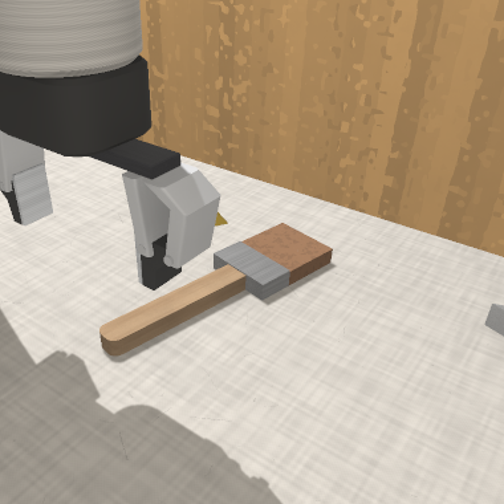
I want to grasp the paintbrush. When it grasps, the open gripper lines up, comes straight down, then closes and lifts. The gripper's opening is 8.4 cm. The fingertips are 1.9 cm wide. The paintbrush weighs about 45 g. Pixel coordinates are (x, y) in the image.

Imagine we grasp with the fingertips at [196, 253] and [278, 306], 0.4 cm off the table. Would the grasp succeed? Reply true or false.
true
